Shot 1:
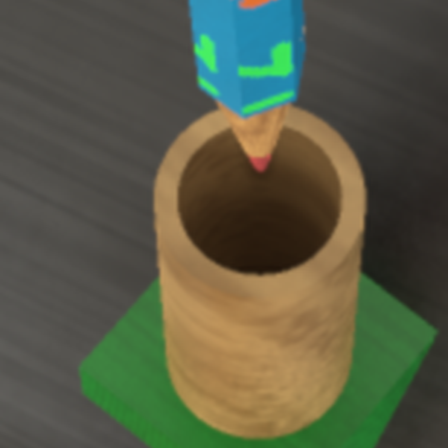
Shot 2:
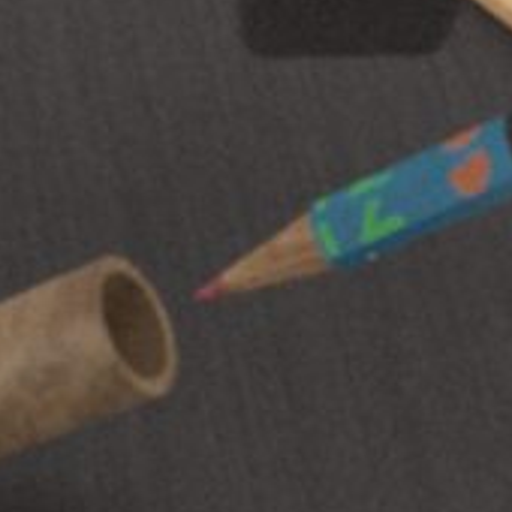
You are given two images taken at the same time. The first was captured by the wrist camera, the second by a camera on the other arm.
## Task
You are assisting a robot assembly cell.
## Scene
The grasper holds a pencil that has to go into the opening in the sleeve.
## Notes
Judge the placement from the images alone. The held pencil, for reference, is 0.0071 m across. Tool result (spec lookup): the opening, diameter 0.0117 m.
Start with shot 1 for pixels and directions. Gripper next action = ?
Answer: Tilt the pencil's tail end 2° right, pivoting on its leading end. Then guide it straight in.
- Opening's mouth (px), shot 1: (259, 198)
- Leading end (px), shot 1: (260, 166)
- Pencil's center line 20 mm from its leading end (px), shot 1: (249, 35)
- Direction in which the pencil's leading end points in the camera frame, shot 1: [0.01, 0.46, 0.89]
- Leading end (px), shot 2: (196, 297)
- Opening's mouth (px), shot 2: (134, 325)
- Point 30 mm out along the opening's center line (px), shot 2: (393, 218)
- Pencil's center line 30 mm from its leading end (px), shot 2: (462, 176)
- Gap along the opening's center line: 8 mm
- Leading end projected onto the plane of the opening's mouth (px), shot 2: (129, 325)
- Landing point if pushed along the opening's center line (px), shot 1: (260, 210)
